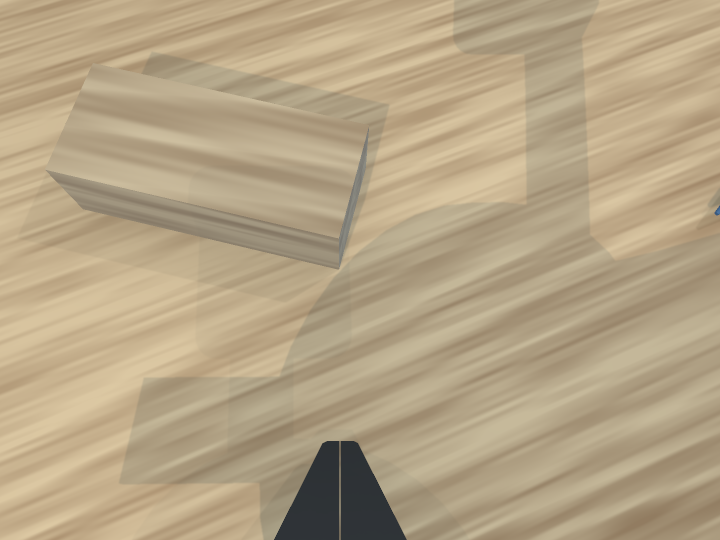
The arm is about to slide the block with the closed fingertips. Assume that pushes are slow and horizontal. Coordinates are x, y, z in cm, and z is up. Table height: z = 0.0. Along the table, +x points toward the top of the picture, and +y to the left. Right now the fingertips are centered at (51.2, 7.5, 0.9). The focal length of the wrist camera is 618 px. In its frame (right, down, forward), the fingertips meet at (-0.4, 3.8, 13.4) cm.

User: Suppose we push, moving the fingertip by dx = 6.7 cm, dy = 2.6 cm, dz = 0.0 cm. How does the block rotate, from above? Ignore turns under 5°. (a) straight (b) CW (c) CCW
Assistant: c

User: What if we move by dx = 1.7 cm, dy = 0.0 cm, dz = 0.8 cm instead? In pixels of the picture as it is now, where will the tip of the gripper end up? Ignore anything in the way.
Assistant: (340, 362)
